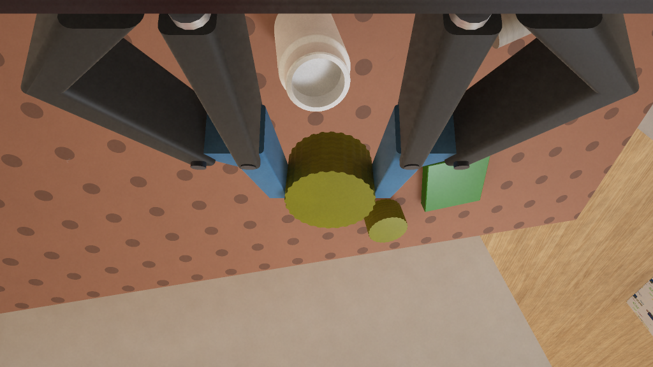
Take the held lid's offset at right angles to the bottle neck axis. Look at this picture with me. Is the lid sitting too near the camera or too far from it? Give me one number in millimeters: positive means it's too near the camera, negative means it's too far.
-21 mm
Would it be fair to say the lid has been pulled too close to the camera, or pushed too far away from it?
pushed
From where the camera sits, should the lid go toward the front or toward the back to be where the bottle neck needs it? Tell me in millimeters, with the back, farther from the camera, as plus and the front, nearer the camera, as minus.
-21 mm
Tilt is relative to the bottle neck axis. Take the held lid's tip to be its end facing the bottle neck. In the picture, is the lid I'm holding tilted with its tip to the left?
No
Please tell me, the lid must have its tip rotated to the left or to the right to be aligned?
To the left.
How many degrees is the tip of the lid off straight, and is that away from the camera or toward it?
2°, toward the camera
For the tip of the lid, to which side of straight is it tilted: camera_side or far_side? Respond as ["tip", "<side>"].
["tip", "camera_side"]
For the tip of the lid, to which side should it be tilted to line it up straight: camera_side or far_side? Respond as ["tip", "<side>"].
["tip", "far_side"]
